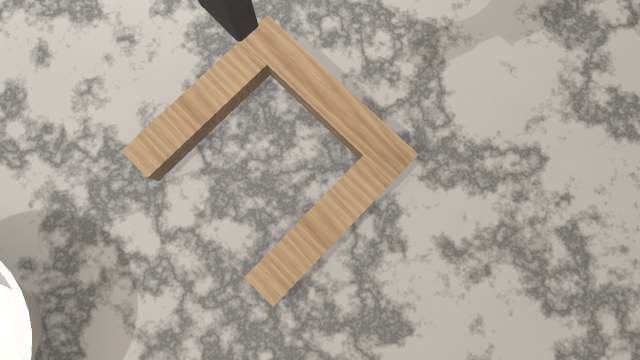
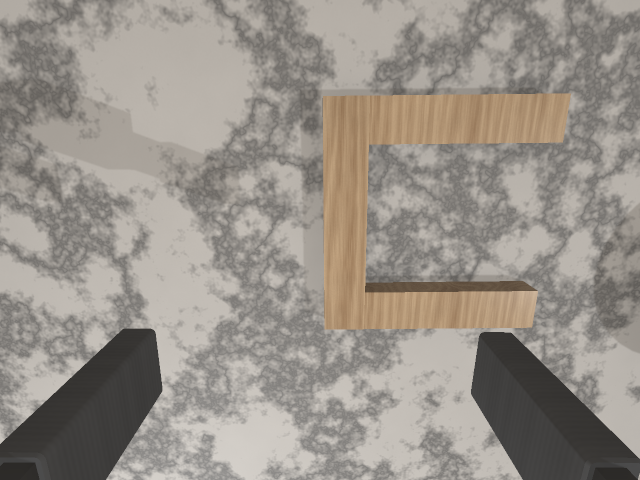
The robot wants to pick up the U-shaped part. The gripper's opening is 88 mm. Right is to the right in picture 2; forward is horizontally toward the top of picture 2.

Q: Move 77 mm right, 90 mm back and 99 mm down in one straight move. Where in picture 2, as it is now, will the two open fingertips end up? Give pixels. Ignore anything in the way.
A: [371, 392] and [513, 393]

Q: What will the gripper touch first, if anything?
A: Nothing

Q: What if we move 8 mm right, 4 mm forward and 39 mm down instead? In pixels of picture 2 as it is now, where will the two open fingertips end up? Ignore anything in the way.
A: [224, 292] and [453, 294]

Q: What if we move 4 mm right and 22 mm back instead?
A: [183, 424] and [479, 427]

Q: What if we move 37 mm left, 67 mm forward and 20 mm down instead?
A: [33, 113] and [342, 117]
